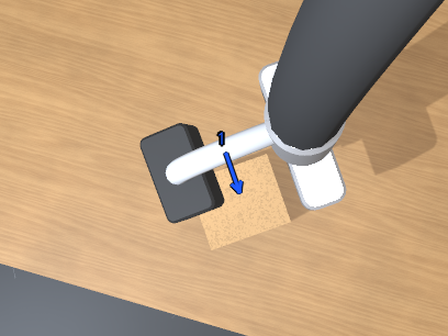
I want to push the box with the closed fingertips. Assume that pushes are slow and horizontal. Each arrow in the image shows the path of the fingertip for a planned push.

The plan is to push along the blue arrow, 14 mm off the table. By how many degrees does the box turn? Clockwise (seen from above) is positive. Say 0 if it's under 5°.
0
